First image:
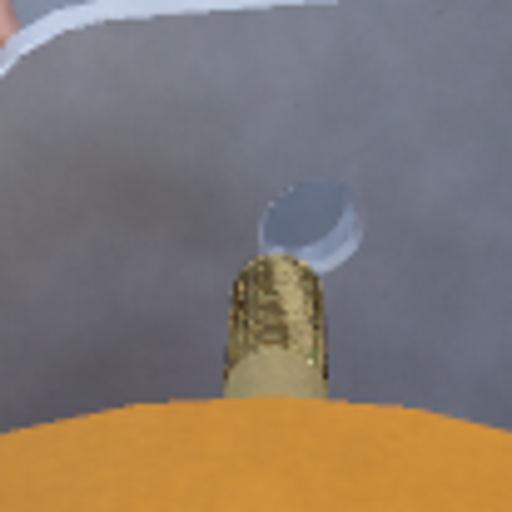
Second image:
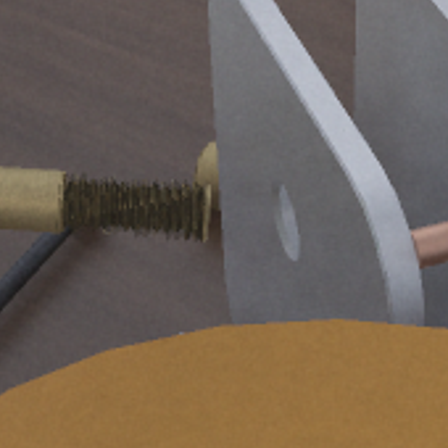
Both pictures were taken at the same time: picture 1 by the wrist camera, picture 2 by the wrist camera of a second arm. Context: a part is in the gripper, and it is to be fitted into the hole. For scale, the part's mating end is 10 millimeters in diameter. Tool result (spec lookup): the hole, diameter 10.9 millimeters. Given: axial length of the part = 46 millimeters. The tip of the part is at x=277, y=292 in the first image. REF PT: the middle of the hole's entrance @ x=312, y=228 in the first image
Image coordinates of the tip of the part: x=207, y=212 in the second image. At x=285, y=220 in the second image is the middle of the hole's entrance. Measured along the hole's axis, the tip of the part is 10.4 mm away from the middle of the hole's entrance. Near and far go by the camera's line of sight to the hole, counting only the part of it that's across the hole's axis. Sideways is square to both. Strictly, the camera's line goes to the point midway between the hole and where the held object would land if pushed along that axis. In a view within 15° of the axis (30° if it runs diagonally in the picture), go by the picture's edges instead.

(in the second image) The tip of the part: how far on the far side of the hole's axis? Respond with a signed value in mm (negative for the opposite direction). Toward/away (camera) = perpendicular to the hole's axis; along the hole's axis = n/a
5.9
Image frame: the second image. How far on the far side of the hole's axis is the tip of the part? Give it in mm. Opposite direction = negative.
5.9
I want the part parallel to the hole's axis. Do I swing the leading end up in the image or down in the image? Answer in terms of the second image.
Up
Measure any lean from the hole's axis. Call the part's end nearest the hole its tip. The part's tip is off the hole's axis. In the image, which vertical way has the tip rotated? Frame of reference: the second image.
Down
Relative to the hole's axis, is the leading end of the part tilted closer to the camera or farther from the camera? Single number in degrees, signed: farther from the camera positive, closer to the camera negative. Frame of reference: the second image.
-6
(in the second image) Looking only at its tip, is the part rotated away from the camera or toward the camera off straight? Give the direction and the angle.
Toward the camera, 6°
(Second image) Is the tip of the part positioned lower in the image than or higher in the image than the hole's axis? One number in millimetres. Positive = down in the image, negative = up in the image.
-4.0
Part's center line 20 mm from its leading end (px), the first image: x=275, y=379
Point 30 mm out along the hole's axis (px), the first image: x=401, y=381
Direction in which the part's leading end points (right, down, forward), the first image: [0.03, -0.43, 0.90]
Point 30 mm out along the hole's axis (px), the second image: x=95, y=267
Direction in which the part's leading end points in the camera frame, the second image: [0.99, 0.07, 0.15]
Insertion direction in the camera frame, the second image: [0.94, -0.24, 0.25]
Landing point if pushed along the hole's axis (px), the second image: x=270, y=197
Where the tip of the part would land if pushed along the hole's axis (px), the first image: x=252, y=243
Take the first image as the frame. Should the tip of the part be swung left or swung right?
It should be swung left.
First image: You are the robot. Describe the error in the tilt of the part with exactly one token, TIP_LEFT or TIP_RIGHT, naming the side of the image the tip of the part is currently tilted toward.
TIP_RIGHT
